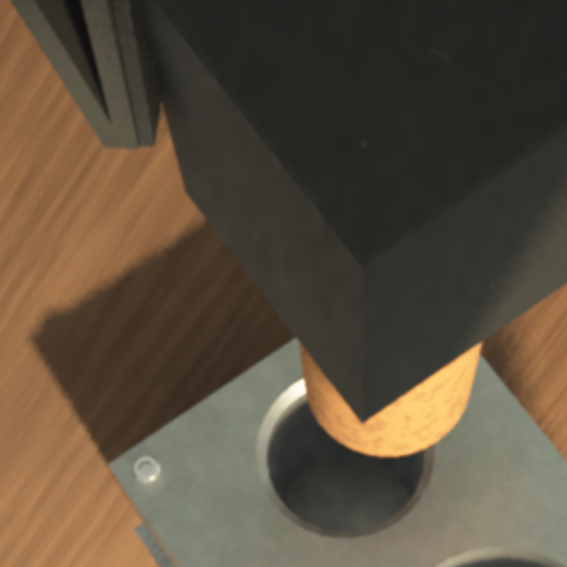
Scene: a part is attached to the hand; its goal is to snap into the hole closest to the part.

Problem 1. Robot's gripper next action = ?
Move the part 8 mm to the left and 5 mm nearer to the camera. Then push it straight in.
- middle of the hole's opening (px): (345, 452)
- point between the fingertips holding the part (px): (398, 119)
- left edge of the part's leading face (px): (315, 380)
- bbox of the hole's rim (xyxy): [265, 378, 424, 528]
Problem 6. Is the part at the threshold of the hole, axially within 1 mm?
no
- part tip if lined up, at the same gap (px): (344, 408)
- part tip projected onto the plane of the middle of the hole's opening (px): (384, 427)
